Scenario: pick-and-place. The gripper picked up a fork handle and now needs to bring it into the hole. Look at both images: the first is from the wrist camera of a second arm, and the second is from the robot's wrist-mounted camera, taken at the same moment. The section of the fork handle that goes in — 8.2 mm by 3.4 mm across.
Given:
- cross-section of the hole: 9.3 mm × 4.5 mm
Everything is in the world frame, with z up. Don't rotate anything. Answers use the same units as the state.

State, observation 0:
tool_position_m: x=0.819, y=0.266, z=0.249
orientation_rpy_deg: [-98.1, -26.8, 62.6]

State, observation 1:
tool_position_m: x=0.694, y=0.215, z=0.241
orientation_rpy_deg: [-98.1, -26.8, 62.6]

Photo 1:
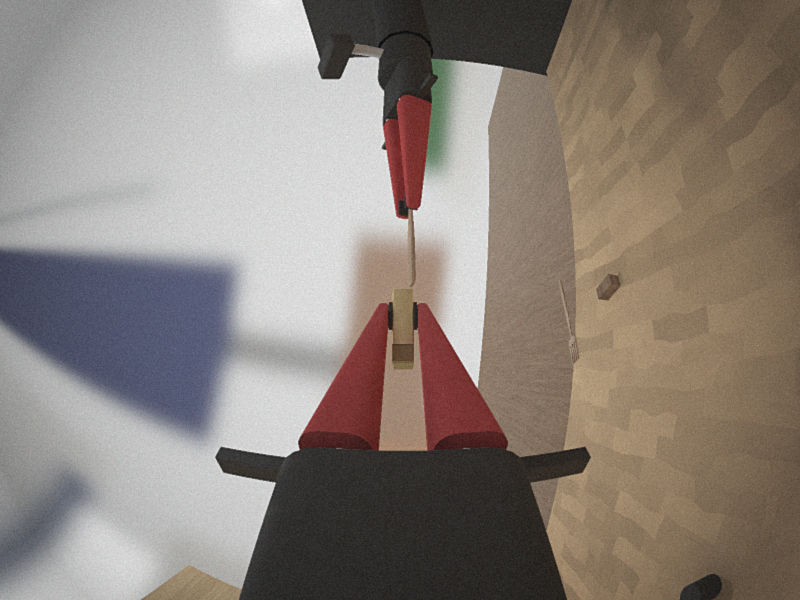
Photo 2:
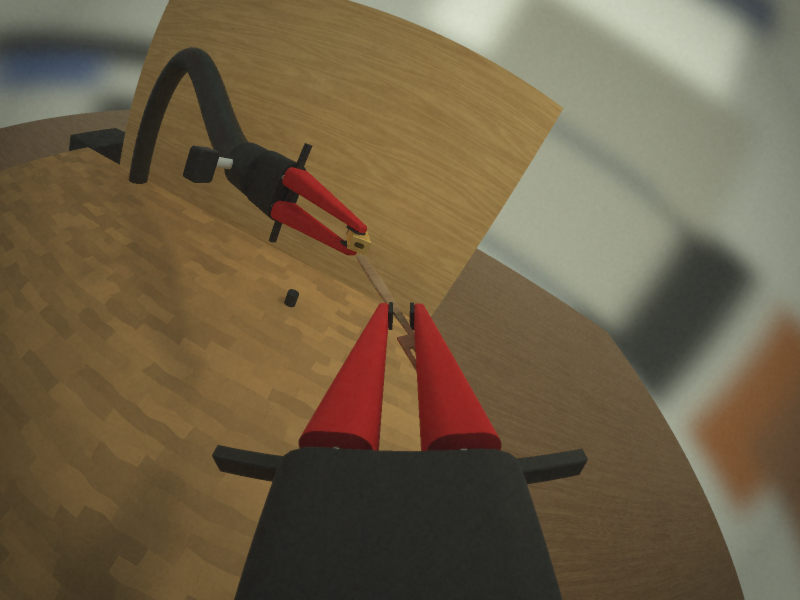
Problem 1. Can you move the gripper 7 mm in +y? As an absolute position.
x=0.694, y=0.222, z=0.241
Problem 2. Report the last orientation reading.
[-98.1, -26.8, 62.6]
